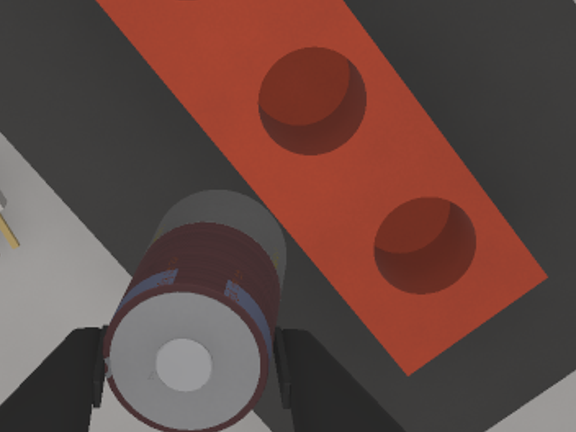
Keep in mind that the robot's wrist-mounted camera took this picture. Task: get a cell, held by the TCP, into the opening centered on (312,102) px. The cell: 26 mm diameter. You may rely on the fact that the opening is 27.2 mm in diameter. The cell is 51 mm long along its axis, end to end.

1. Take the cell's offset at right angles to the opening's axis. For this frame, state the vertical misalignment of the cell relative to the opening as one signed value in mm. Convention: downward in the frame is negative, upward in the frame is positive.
-14 mm

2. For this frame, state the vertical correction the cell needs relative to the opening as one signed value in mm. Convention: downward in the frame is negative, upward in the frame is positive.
+14 mm

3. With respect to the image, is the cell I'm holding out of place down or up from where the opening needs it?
down

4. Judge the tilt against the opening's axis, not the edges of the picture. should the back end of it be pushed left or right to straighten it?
right

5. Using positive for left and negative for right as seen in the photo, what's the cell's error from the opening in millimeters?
+25 mm
